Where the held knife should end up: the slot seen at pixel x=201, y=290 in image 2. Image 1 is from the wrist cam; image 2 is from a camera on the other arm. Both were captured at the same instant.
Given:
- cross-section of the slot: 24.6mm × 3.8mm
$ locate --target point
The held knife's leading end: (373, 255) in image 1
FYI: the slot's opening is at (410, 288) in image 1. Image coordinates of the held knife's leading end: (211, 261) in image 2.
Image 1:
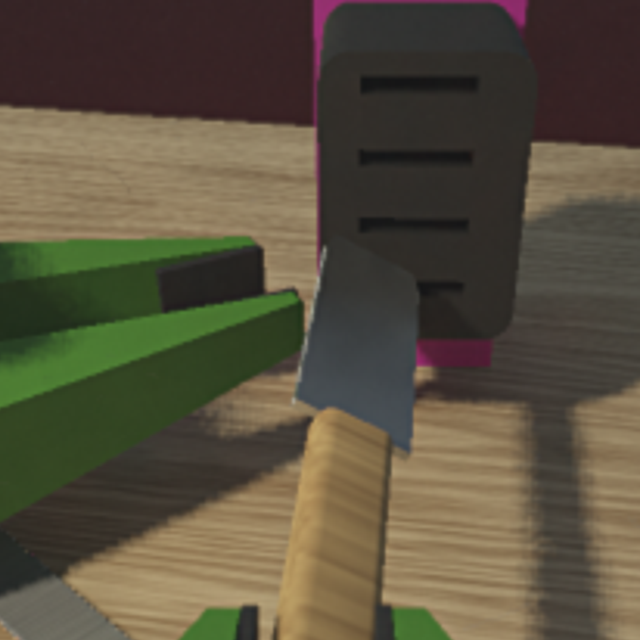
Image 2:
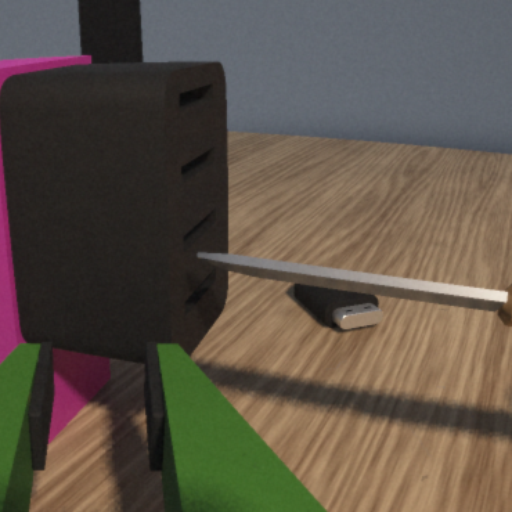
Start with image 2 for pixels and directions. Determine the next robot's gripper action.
Tilt the held knife's back end 3° up in the image and 3° farther from the camera, pivoting on its tip. Twist it 28° counterclockwise, as seen from its back end. Shift the held knife 6.9 mm down in the image and 12.5 mm farther from the camera. Then slide it straight in.
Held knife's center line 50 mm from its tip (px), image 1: (357, 383)
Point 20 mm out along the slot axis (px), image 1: (414, 332)
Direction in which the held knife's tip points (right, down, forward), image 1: [0.09, -0.59, 0.80]
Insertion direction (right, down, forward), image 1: [0.02, -0.57, 0.82]
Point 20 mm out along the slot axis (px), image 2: (281, 298)
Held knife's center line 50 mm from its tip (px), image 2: (434, 293)
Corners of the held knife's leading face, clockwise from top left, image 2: (197, 252), (224, 265), (224, 269), (196, 256)
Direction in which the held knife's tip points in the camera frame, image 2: [-0.87, -0.11, 0.47]
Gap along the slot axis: 5.5 mm
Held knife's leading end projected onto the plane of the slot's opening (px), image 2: (188, 259)
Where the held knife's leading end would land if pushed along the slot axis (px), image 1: (373, 244)
